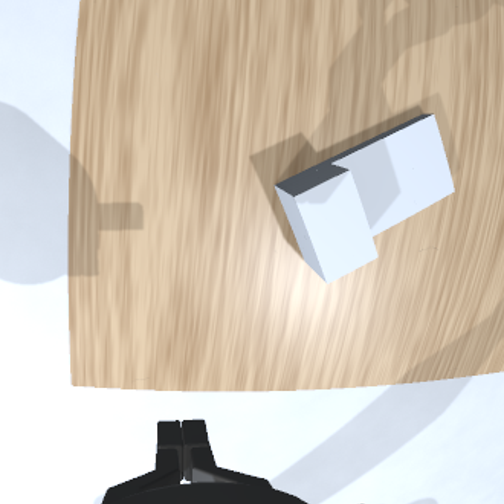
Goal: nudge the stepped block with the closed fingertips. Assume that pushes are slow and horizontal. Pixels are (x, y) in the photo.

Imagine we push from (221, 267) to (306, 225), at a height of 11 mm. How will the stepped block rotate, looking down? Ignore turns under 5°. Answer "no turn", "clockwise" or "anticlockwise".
no turn
